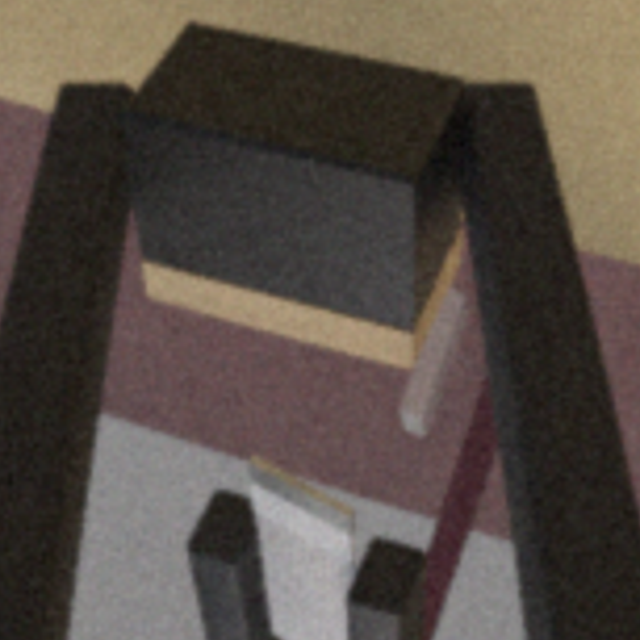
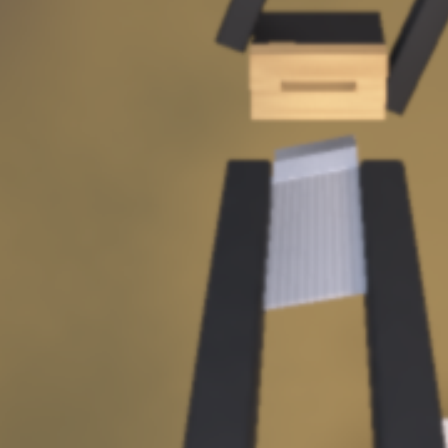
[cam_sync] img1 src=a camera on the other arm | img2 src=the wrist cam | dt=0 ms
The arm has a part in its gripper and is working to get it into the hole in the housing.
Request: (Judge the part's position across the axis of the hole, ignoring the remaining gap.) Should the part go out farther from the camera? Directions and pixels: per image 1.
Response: Yes

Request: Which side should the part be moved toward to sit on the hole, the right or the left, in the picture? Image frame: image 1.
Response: right
